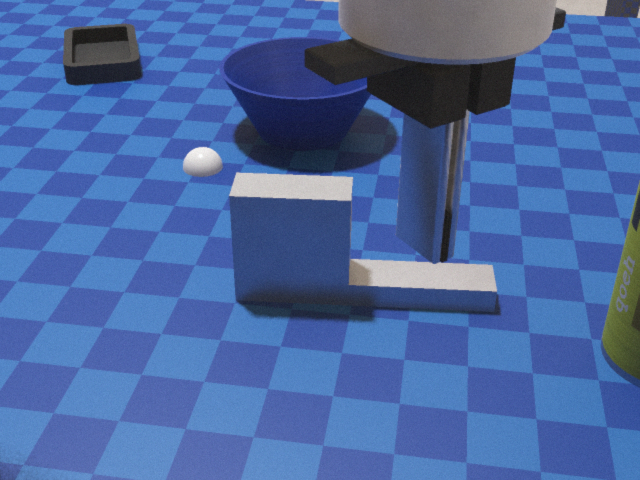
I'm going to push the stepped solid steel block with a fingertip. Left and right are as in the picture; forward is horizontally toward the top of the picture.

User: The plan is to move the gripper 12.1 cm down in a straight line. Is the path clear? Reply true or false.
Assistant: true
